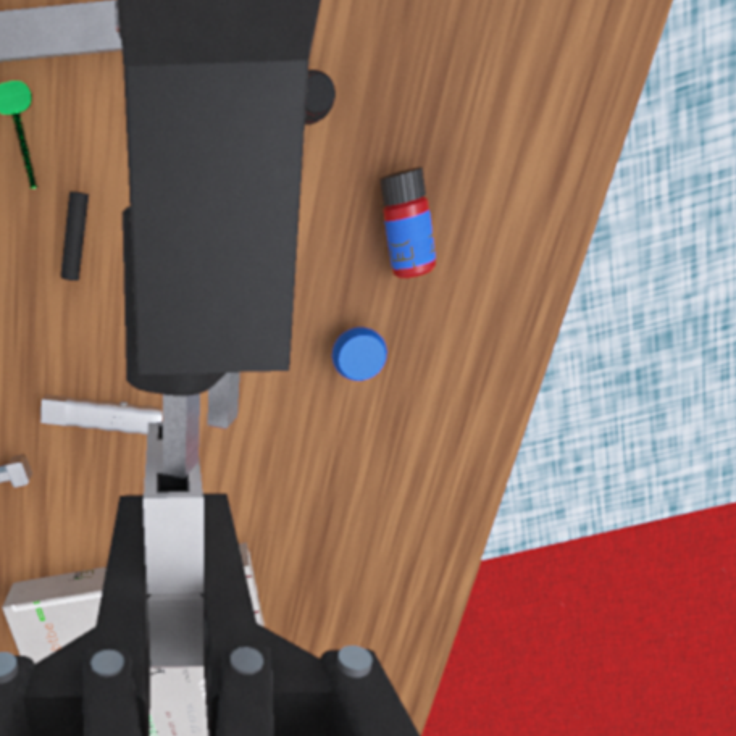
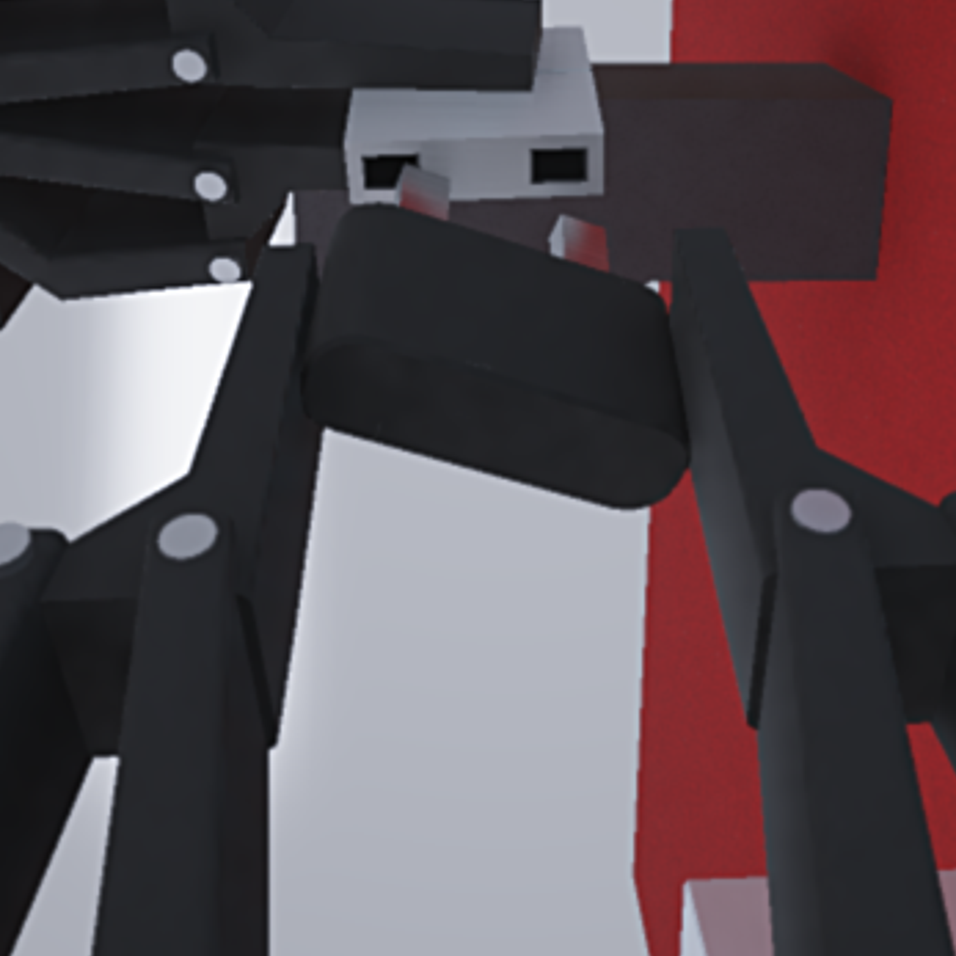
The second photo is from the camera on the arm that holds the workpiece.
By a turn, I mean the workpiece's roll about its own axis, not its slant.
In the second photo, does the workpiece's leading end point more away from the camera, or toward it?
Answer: Away
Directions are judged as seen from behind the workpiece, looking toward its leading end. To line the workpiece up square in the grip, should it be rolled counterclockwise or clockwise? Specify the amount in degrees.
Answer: Counterclockwise, 22.6 deg
